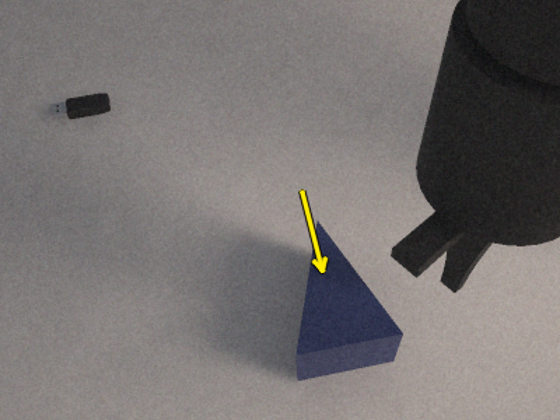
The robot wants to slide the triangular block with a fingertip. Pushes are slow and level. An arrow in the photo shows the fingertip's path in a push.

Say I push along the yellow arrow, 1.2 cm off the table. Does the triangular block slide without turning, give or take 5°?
Yes.

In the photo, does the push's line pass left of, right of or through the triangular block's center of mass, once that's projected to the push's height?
Through it

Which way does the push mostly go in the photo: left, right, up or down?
down

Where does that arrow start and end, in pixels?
From [302, 192] to [322, 270]
